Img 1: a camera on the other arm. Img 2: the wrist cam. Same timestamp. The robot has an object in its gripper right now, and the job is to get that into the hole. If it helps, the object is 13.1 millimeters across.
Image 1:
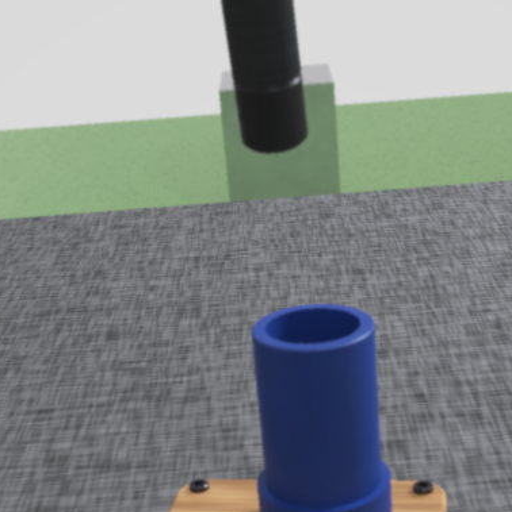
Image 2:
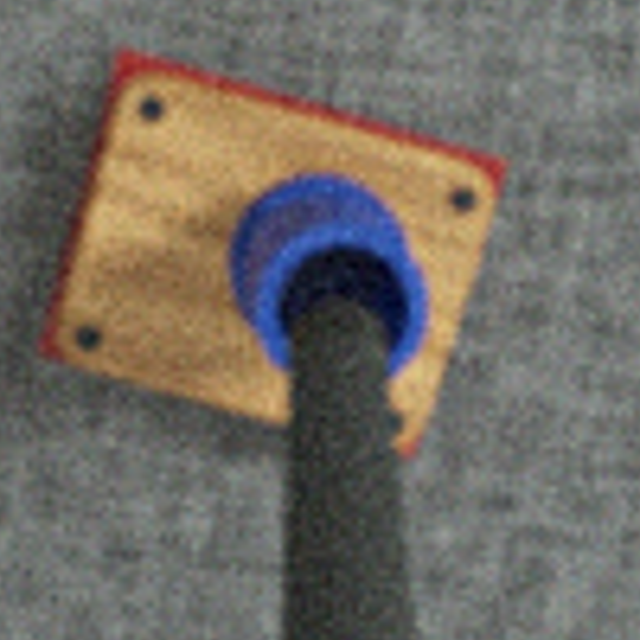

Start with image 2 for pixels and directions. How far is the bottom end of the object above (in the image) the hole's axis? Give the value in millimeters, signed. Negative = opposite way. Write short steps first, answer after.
Leading end at (336, 346), hole at (342, 310)
Gap along the axis ≈ 38.7 mm
Pushed straight in, it lands at (312, 296)
Its miss has a component of 14.4 px up in the image
Scale that way ≈ 6.78 px/mm
Offset = 14.4 / 6.78 = 2.1 mm
Final answer: 2.1
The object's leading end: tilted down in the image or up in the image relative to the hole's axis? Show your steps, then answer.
Leading end at (336, 346)
50 mm back along its center line: (344, 522)
If it were straight, that would be at (378, 435)
The difference has a component of 88.9 px down in the image
At about 9.15 px/mm, that's 88.9 / 9.15 = 9.7 mm
Its rear end leans asin(9.7 / 50) = 11° that way, so its leading end points up in the image
Final answer: up
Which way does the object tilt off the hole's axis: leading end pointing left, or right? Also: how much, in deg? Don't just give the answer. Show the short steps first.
Leading end at (336, 346)
50 mm back along its center line: (344, 522)
If it were straight, that would be at (378, 435)
The difference has a component of 32.2 px left
At about 9.41 px/mm, that's 32.2 / 9.41 = 3.4 mm
Its rear end leans asin(3.4 / 50) = 4° that way, so its leading end points right
Final answer: right, 4 degrees
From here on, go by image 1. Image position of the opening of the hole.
(312, 325)
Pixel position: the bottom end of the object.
(275, 141)
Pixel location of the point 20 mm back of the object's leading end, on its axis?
(262, 41)
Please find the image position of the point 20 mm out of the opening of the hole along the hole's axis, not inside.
(306, 233)
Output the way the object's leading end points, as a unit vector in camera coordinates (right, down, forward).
[0.10, 0.79, 0.61]
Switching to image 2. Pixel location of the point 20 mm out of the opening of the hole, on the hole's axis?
(356, 335)
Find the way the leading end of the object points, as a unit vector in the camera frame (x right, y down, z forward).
[0.02, -0.45, 0.89]
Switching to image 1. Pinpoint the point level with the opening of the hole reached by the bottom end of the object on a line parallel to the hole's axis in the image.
(290, 324)
